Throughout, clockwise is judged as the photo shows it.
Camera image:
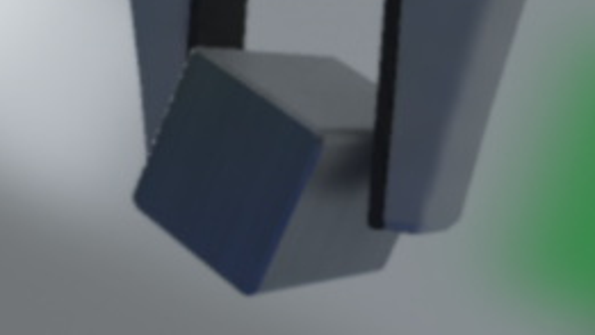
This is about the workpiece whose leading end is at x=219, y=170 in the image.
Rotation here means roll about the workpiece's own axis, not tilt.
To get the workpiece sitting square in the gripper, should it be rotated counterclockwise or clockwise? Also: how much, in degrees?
24° counterclockwise
